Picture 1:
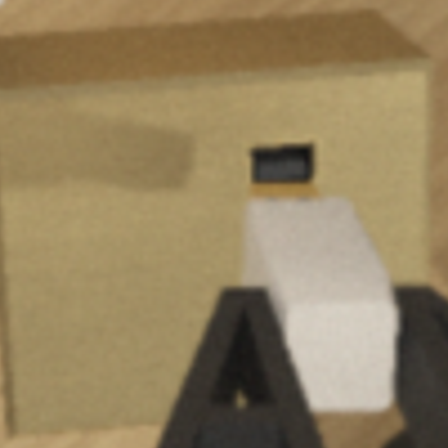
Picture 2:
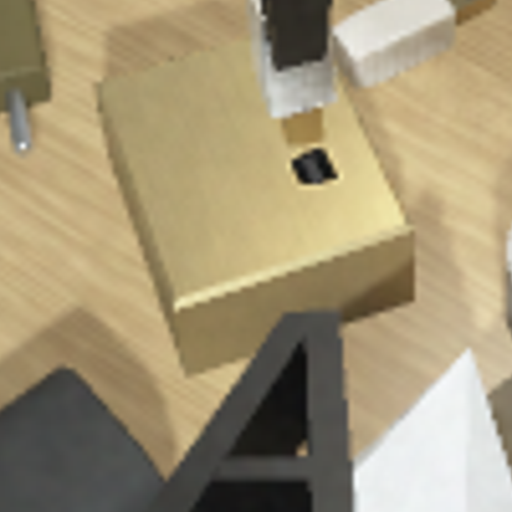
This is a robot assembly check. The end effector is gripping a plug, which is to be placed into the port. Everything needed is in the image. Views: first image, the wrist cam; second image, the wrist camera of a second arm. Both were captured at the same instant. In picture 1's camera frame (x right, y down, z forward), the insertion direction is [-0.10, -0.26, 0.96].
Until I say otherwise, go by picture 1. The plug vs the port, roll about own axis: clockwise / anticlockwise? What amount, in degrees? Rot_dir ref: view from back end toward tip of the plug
clockwise, 3 degrees

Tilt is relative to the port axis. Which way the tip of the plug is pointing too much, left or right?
It points too much to the right.

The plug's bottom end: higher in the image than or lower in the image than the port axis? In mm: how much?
lower, 1.3 mm

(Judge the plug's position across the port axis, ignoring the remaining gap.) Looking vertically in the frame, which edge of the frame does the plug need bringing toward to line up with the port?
The top edge

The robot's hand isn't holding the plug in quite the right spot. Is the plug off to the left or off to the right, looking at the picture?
It's off to the left.
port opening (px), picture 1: [282, 172]
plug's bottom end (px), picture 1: [280, 210]
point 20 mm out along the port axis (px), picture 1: [322, 233]
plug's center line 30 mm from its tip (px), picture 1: [324, 321]
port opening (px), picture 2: [313, 167]
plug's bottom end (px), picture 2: [300, 131]
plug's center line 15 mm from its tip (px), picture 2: [294, 79]
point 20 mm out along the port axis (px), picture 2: [308, 105]
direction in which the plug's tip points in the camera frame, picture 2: [0.06, 0.69, 0.72]
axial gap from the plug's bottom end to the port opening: 9.4 mm
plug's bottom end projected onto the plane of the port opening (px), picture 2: [303, 159]
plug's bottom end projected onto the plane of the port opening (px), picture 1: [263, 182]

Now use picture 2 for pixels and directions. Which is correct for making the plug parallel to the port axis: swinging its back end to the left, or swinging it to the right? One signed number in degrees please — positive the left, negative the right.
-1

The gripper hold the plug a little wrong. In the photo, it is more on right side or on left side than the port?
Left side

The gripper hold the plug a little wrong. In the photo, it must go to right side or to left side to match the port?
Right side
